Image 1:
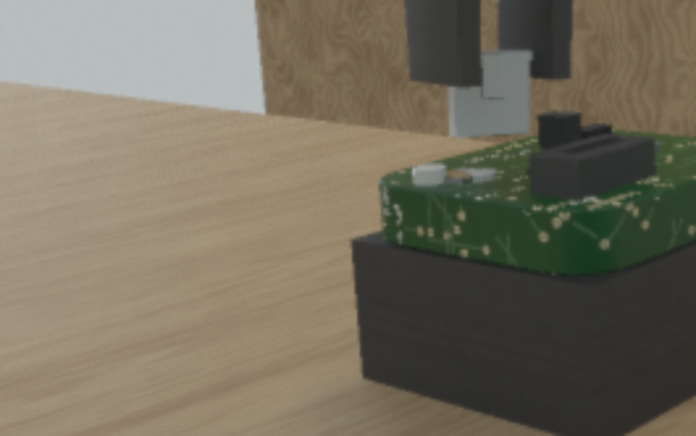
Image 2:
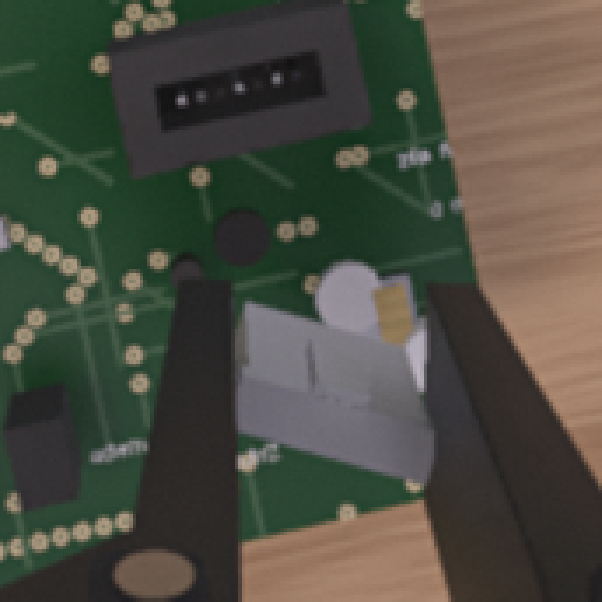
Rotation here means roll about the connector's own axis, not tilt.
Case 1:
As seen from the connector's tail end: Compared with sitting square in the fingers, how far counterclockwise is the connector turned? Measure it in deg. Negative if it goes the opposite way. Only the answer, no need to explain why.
-15
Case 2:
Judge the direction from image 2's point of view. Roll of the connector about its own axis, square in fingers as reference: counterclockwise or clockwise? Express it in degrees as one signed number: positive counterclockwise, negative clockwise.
-15
